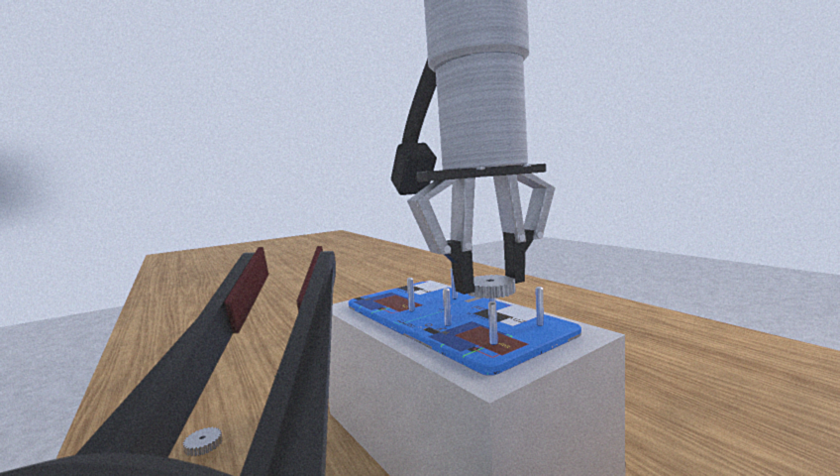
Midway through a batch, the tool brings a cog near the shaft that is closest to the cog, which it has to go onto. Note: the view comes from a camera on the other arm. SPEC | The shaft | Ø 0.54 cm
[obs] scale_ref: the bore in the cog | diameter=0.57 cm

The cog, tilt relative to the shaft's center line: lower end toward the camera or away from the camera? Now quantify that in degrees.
1 deg toward
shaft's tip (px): (492, 302)
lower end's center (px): (490, 291)
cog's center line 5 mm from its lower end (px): (490, 284)
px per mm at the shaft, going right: 1.5
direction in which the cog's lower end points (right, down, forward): [0.08, 0.99, 0.11]
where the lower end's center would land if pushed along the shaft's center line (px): (491, 302)
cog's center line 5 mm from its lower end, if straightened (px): (490, 284)
